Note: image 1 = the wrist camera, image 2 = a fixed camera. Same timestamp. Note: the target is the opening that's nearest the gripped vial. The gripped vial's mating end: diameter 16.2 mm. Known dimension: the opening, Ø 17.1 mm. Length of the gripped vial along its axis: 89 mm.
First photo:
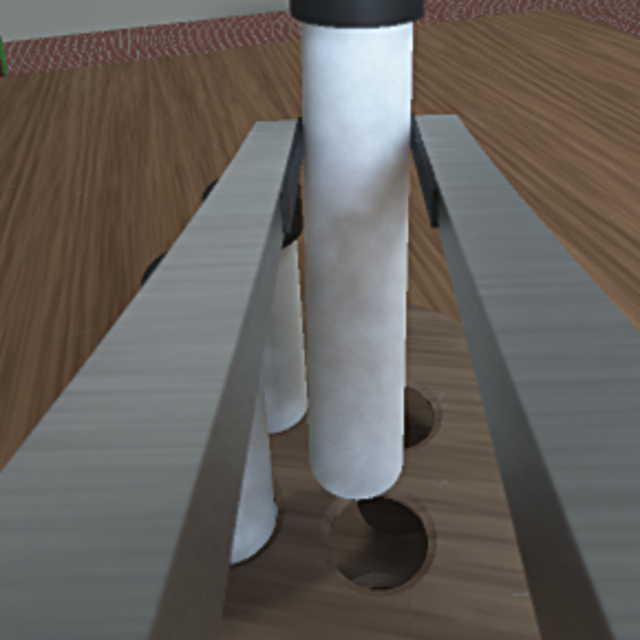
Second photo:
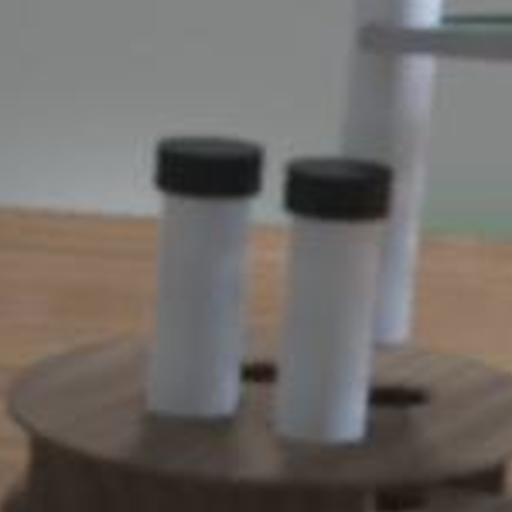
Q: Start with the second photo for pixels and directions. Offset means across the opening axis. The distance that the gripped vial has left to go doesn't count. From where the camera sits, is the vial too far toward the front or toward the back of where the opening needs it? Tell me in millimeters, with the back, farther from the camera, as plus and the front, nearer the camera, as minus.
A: -2 mm
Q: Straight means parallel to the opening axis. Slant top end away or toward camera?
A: toward
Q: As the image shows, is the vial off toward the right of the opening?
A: No
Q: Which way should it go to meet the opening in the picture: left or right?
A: Right
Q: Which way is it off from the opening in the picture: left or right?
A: Left
